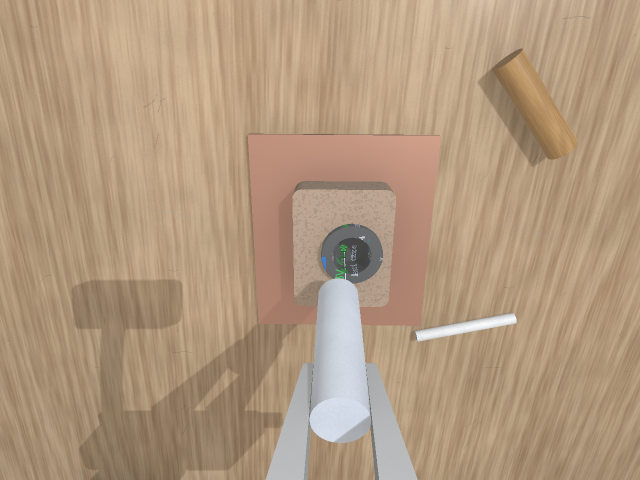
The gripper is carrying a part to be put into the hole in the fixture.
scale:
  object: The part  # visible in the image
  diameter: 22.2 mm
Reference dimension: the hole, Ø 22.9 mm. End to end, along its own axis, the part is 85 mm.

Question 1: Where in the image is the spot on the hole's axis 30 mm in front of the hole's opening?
(355, 278)

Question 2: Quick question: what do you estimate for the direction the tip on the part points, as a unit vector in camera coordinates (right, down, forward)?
[0.03, -0.40, 0.92]

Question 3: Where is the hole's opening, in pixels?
(352, 256)

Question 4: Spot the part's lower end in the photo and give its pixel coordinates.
(338, 295)

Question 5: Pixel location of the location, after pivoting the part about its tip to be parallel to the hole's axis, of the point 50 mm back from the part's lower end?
(341, 350)

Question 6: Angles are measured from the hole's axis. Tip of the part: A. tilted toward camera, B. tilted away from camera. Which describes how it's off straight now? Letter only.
A

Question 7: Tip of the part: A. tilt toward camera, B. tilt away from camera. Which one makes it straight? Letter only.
B

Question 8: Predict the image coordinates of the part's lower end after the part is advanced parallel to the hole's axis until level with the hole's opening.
(337, 282)

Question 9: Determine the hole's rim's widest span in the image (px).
39 px

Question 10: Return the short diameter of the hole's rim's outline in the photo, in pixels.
36 px

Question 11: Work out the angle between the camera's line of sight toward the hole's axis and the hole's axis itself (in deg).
23°

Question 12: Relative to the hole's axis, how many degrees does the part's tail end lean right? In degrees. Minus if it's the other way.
-1

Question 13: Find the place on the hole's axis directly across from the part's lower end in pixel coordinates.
(353, 267)

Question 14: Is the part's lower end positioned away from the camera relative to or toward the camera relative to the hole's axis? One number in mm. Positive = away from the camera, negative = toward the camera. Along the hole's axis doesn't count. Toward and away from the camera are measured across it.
16.1

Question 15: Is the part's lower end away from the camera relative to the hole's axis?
Yes

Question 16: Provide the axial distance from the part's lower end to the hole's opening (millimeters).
16.6 mm
